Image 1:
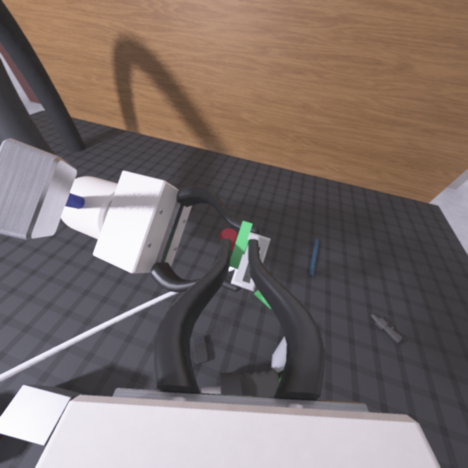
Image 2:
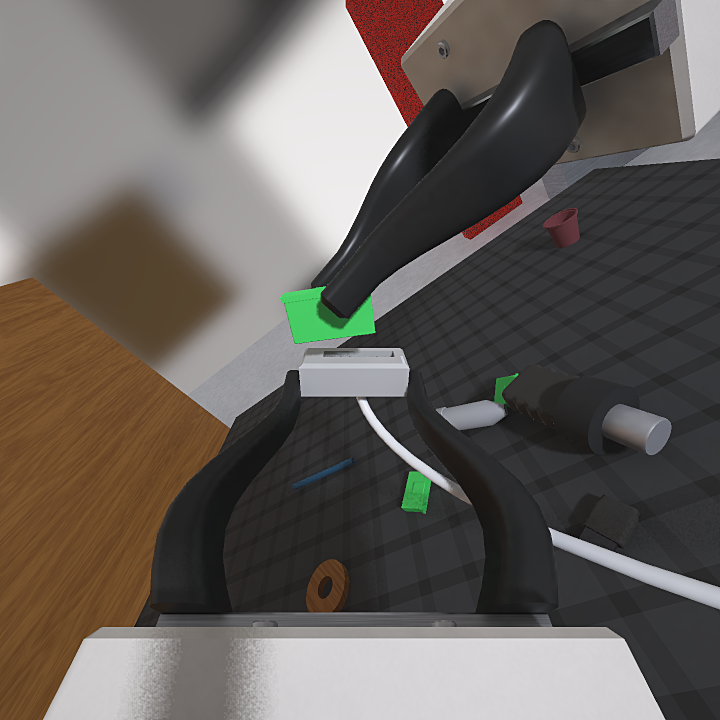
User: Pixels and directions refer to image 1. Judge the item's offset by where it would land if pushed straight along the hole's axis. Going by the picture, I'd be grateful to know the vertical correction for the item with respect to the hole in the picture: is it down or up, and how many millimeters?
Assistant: Down, 14 mm

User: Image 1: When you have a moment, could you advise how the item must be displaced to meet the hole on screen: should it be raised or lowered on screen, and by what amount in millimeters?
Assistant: Lowered, 14 mm

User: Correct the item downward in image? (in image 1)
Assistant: Yes

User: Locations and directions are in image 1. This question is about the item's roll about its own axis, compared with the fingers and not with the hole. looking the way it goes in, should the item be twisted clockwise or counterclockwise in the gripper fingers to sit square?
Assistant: counterclockwise

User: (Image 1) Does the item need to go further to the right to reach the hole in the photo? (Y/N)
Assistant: Y

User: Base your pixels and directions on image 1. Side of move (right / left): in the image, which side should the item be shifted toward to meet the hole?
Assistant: Right

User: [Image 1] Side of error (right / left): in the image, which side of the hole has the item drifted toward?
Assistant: Left

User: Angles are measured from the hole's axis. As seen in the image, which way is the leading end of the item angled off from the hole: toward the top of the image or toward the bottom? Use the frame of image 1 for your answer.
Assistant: bottom
